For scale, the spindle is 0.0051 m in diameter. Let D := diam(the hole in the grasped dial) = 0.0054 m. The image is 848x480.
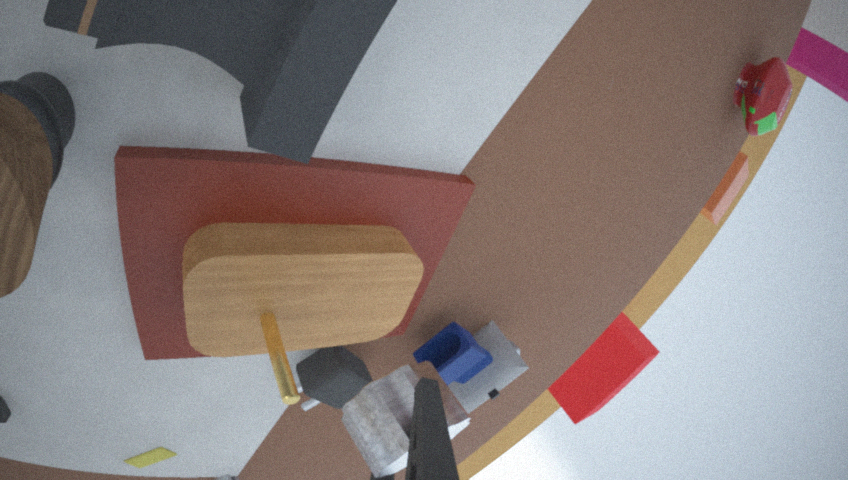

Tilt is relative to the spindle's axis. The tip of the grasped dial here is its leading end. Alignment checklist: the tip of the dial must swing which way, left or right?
right
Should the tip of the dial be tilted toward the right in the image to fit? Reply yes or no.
yes
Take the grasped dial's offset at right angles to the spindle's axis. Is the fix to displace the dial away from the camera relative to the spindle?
No
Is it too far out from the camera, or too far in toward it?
Too far out from the camera, 5 mm.
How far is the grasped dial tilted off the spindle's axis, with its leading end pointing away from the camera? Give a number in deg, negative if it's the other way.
-6
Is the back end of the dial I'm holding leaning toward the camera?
No.
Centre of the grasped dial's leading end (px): (387, 392)
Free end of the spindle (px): (291, 400)
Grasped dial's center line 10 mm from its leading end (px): (406, 421)
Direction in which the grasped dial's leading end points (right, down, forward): [-0.54, -0.65, 0.54]
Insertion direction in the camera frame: [-0.46, -0.61, 0.65]
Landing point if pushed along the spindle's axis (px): (379, 377)
